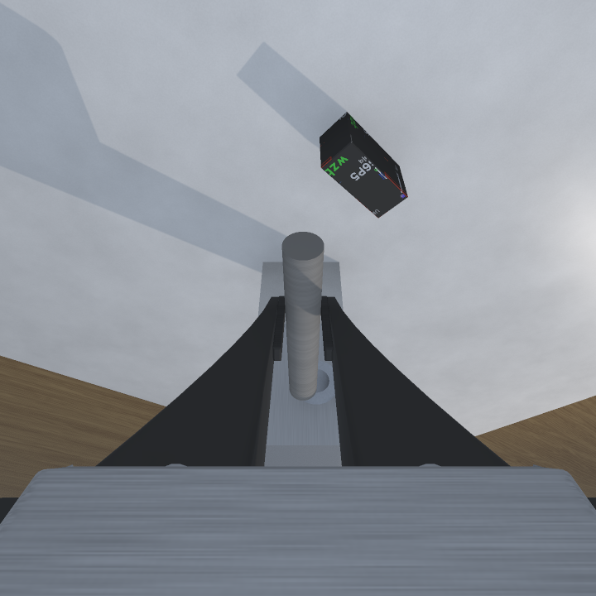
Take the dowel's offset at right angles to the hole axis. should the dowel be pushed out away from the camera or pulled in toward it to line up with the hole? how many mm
pushed out away from the camera, 9.5 mm
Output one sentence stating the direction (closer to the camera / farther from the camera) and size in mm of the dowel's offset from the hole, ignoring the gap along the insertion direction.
The dowel is 9.5 mm closer to the camera.
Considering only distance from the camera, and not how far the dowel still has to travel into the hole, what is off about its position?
It is too close to the camera
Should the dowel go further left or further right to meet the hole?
right
